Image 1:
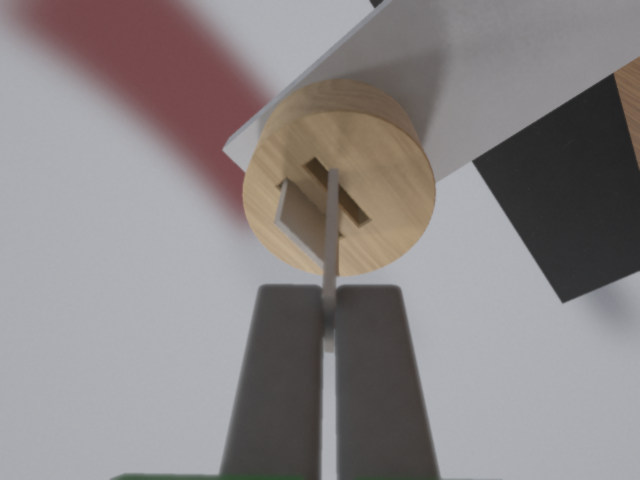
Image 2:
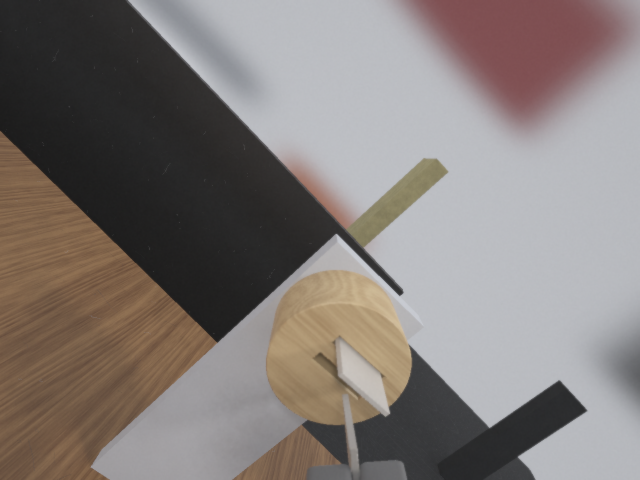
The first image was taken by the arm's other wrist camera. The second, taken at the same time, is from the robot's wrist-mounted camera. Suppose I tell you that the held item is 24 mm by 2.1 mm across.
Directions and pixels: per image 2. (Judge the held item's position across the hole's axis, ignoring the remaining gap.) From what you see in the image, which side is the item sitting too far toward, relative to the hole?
The right
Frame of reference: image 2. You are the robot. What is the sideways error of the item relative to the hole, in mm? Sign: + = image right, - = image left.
+1.4 mm
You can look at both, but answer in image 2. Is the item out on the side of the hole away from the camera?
Yes
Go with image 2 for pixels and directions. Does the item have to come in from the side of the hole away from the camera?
Yes
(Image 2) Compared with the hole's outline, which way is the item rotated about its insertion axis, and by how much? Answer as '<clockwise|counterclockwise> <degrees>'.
clockwise 39
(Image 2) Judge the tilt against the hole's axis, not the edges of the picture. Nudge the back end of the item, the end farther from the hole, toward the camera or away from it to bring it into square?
Away from it
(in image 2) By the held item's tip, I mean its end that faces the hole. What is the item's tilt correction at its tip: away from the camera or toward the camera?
The tip needs 15° toward the camera.
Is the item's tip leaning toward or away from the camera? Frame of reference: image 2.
It's leaning away from the camera.
